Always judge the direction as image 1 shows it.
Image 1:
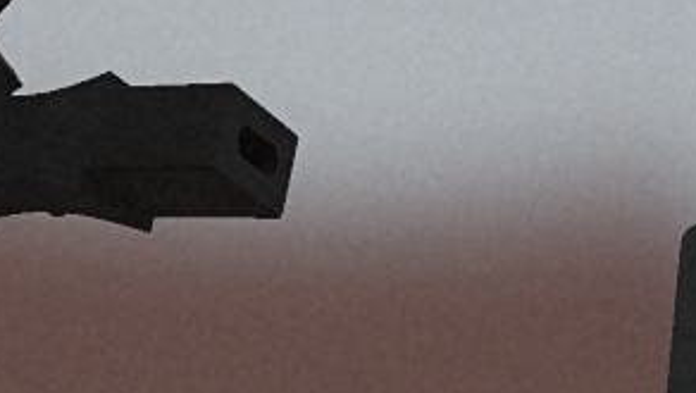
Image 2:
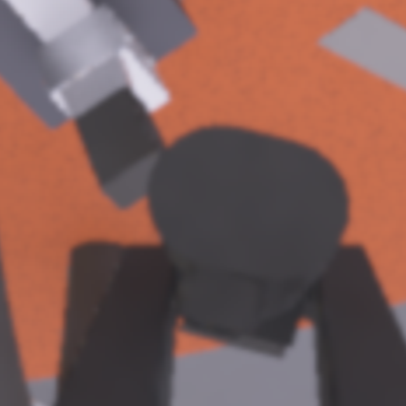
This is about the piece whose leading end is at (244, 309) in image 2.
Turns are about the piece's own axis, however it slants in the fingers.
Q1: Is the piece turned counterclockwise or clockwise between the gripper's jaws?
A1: Counterclockwise
